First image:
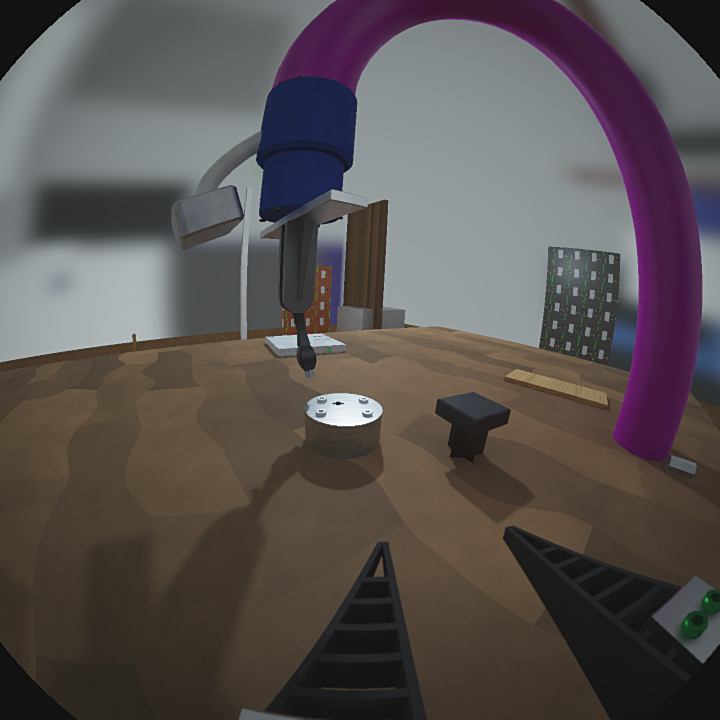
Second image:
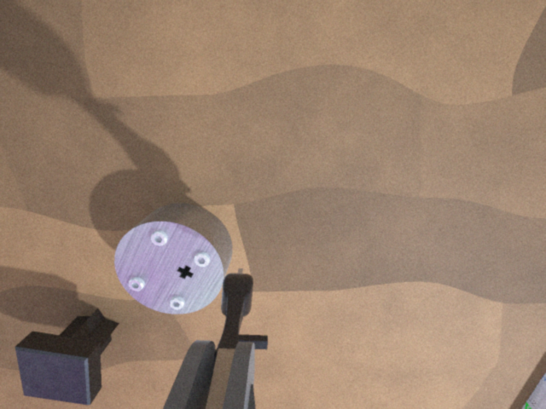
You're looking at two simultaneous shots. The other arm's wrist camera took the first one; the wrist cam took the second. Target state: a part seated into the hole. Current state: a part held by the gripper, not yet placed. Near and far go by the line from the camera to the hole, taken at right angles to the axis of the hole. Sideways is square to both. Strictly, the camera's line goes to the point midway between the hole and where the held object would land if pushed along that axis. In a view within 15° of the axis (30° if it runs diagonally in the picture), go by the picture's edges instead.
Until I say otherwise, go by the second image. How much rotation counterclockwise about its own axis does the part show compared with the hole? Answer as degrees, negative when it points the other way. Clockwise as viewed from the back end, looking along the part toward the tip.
+25.0

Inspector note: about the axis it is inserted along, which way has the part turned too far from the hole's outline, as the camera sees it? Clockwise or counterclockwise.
counterclockwise

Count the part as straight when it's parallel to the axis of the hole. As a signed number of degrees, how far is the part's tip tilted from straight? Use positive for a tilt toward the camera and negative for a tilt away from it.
-10.8°

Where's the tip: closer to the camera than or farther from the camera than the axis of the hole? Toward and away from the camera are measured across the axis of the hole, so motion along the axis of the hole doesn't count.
Closer

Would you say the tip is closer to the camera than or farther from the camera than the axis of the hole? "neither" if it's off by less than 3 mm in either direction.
Closer

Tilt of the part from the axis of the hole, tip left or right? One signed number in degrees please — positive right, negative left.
-0.9

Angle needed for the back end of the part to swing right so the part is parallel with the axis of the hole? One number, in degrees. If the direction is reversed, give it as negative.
-0.9

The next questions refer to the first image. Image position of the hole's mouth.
(338, 403)

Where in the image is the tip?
(310, 377)

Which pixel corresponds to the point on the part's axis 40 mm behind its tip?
(300, 323)

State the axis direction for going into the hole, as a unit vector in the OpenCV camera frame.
[-0.05, 0.97, 0.26]

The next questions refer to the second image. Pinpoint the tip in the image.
(240, 275)

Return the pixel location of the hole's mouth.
(185, 272)

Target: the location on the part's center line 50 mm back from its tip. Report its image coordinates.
(225, 367)

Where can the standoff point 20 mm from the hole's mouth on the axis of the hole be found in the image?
(168, 301)

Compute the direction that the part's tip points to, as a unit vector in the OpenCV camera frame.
[-0.08, -0.19, 0.98]

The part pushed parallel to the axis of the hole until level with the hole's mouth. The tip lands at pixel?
(244, 260)

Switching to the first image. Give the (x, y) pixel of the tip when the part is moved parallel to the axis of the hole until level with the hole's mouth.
(310, 391)

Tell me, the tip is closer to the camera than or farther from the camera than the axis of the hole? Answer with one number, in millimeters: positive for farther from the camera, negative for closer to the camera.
+21.1

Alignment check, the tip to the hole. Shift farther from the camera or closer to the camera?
Closer
